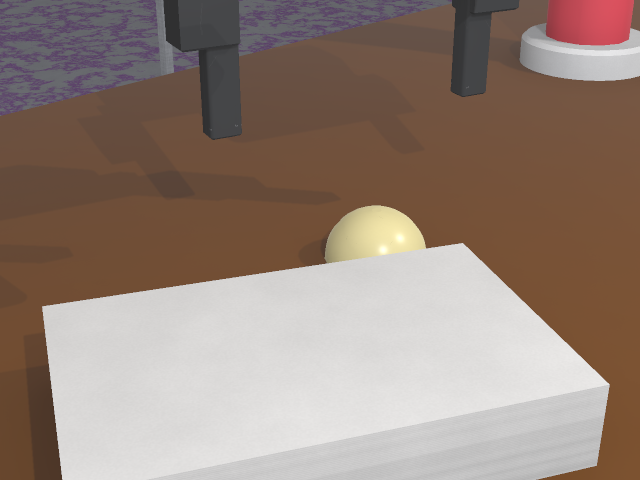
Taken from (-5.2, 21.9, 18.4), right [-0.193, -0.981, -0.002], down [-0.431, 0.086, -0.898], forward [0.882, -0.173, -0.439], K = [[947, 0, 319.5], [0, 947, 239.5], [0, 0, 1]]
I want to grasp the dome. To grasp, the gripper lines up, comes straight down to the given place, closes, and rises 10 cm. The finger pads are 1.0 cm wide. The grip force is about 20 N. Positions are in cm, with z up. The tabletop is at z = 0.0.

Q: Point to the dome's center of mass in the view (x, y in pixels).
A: (376, 239)
